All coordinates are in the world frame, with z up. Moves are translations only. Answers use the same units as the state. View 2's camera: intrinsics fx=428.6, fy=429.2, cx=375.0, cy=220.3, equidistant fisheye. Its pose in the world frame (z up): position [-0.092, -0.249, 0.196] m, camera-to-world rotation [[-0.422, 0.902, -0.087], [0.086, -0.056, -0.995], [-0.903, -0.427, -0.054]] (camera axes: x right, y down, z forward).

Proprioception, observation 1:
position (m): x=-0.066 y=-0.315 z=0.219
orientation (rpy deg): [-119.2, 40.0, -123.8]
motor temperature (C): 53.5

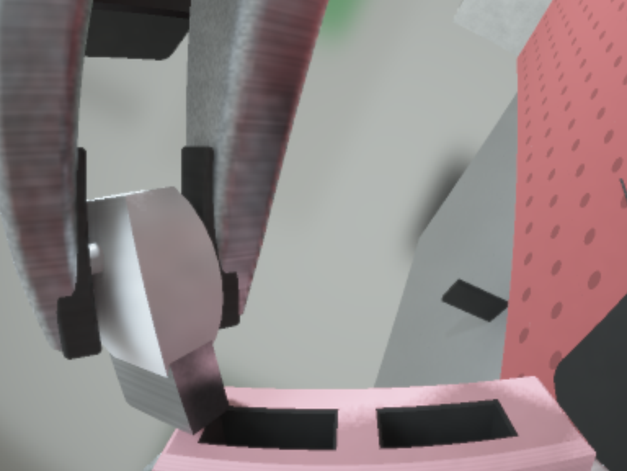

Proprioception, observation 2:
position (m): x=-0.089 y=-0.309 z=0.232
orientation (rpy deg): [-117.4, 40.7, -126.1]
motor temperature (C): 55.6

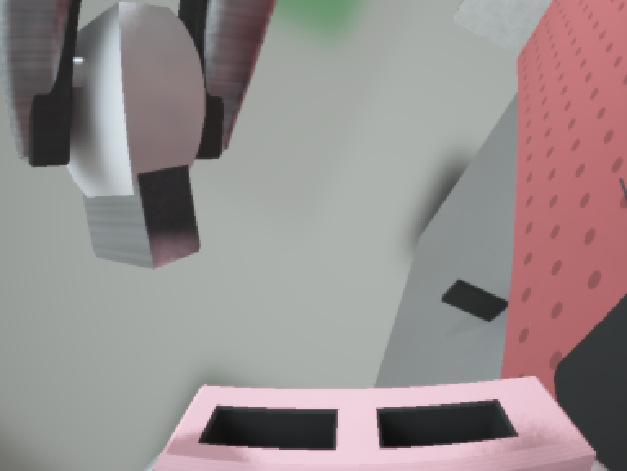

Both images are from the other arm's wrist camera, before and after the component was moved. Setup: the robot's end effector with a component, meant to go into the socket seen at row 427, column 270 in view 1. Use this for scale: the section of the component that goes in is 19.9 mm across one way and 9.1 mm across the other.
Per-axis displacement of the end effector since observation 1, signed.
x=-0.023 y=0.006 z=0.013
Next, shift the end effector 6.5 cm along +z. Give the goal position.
x=-0.089 y=-0.309 z=0.297
